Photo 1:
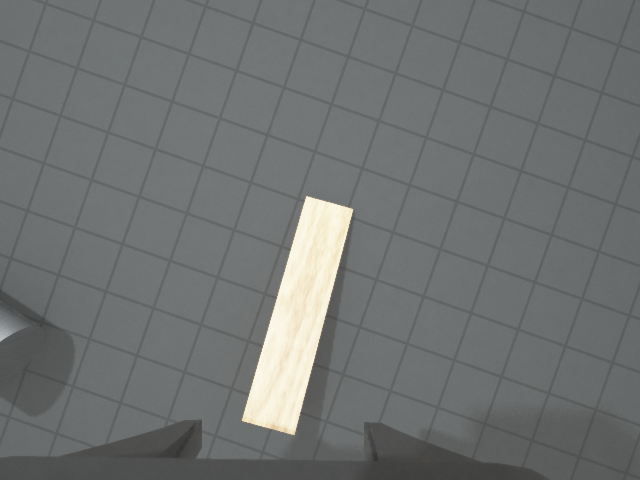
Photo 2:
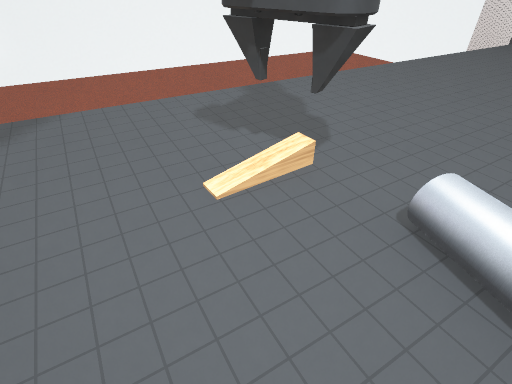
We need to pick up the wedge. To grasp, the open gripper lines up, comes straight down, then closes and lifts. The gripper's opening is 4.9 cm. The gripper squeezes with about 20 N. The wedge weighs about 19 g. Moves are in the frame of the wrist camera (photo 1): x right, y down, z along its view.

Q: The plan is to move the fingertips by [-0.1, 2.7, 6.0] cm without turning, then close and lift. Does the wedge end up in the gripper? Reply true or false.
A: false

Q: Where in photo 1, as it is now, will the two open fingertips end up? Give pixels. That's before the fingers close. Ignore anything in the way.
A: [239, 426] and [346, 427]

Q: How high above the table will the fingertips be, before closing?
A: 1.2 cm

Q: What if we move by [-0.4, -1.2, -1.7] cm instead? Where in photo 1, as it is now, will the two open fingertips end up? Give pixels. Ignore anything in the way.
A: [168, 421] and [357, 424]

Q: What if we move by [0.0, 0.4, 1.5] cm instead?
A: [215, 425] and [359, 427]

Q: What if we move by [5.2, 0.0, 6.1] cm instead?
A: [355, 367] and [461, 369]

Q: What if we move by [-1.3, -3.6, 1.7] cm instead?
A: [180, 306] and [321, 308]
